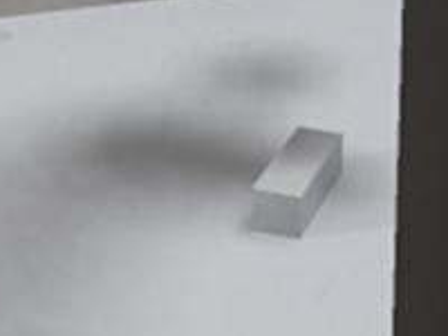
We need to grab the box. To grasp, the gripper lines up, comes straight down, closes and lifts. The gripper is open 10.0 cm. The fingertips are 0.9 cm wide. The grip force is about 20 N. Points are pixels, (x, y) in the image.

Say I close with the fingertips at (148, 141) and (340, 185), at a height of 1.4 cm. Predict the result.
It's held firmly, and lifts cleanly.
